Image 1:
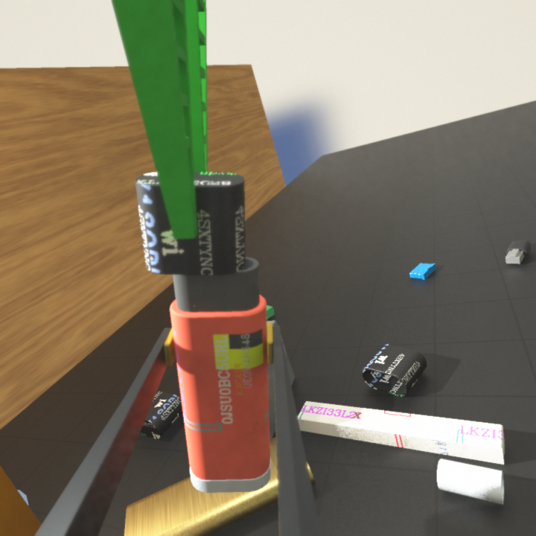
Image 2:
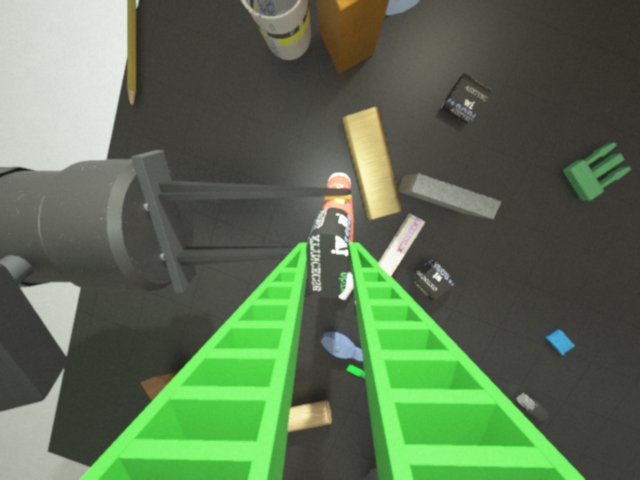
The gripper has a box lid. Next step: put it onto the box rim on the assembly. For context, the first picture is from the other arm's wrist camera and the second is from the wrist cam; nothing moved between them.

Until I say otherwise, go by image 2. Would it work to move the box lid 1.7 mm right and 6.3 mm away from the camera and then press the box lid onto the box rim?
Not yet. Swing the box lid's tail end 4° right and 2° towards the camera, pivoting on its leading end. Then make that move, and guide it straight on.
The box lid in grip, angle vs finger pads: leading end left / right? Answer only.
Right
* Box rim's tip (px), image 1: (215,264)
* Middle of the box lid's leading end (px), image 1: (196,263)
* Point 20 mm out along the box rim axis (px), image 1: (211,208)
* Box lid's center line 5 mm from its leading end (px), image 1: (195,250)
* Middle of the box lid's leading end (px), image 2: (333,236)
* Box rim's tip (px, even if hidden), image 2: (336,246)
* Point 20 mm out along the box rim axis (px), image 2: (335,265)
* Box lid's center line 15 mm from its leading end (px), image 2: (330,250)
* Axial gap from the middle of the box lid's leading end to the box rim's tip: 1.1 mm
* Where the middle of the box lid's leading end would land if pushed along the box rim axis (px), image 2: (333,235)
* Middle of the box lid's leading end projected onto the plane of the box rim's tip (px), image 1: (196,266)
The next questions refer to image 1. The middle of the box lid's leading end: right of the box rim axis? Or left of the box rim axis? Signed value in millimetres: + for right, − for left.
-6.5
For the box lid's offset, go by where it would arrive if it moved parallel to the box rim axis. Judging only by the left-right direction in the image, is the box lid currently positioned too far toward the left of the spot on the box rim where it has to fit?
Yes
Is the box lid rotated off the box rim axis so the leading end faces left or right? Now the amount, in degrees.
1° left
